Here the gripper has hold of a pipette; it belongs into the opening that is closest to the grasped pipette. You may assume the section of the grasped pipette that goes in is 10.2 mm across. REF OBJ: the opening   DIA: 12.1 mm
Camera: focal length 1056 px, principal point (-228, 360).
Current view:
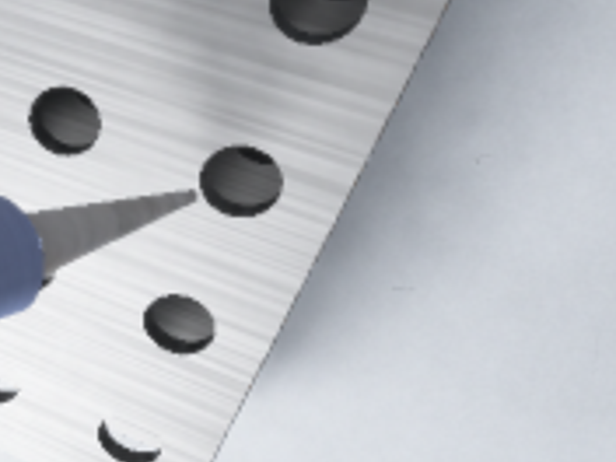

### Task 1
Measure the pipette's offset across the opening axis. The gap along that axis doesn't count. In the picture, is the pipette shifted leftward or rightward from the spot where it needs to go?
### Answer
It's shifted leftward.
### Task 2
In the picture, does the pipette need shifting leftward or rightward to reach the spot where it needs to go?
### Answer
It needs shifting rightward.
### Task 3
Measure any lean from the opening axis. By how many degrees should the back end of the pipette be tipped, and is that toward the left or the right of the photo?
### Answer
27.8°, toward the right.
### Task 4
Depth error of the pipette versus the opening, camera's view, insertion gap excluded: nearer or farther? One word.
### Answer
farther
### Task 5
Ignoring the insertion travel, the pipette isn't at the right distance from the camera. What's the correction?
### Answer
Bring it closer to the camera.
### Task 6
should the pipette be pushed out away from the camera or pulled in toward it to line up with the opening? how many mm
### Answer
pulled in toward the camera, 1.5 mm
